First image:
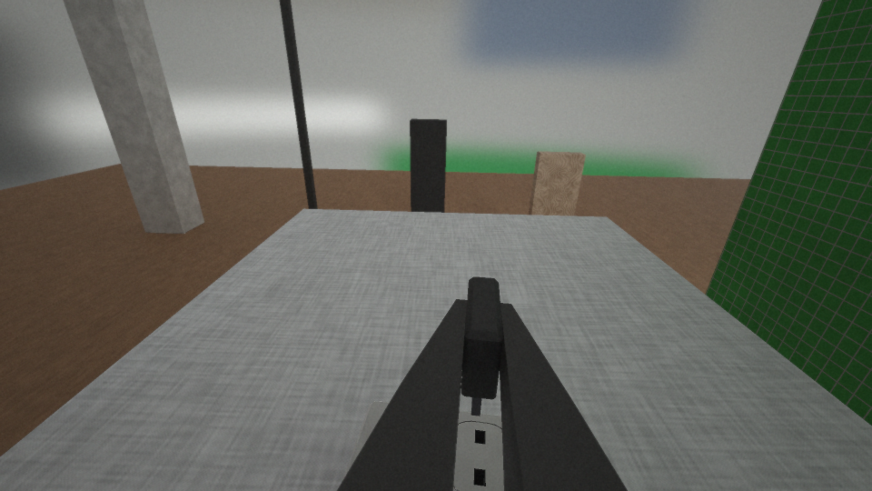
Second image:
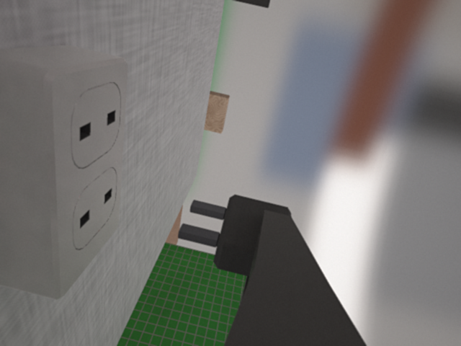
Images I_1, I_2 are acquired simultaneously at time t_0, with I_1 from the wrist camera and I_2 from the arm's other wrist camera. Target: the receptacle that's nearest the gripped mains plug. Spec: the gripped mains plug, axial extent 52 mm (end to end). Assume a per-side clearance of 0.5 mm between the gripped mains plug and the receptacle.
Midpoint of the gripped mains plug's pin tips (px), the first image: (476, 391)
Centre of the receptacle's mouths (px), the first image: (480, 455)
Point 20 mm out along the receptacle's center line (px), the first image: (482, 429)
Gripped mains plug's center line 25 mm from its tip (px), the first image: (479, 350)
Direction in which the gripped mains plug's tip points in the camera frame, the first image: [-0.02, 0.91, 0.41]
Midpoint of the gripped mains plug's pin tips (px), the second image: (185, 217)
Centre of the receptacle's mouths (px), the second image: (97, 206)
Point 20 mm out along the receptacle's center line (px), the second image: (137, 216)
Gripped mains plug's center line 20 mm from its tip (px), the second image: (226, 227)
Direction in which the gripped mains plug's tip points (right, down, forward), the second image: [-0.97, -0.23, 0.03]
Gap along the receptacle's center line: 43.2 mm
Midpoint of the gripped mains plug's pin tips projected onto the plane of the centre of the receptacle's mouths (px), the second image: (99, 196)
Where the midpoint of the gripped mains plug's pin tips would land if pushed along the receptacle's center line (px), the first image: (470, 451)
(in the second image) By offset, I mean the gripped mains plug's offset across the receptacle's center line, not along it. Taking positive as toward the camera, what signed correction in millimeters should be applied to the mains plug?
-1.3 mm
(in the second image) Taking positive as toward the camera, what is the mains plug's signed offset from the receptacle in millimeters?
+1.3 mm
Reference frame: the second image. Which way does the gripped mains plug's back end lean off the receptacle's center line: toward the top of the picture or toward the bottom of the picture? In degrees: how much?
0 deg
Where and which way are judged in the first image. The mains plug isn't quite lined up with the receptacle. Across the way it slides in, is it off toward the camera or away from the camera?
away
